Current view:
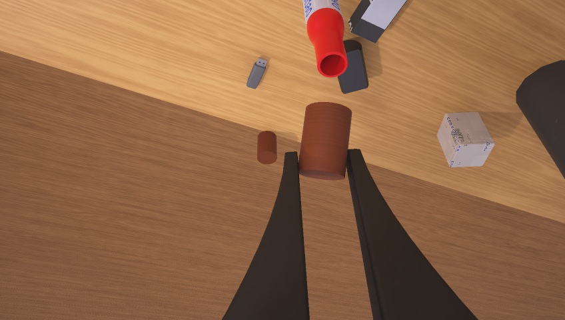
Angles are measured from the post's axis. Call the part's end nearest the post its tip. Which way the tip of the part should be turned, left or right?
It should be turned to the left.
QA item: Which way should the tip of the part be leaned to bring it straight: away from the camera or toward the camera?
The tip should be leaned 26° away from the camera.
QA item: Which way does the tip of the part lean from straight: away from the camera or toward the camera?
The tip leans 26° toward the camera.
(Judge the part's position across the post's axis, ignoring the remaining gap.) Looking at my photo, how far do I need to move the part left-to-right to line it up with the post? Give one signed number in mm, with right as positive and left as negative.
+5.5 mm
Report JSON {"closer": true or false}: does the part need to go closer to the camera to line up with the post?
{"closer": false}
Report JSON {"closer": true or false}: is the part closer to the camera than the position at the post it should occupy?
{"closer": true}
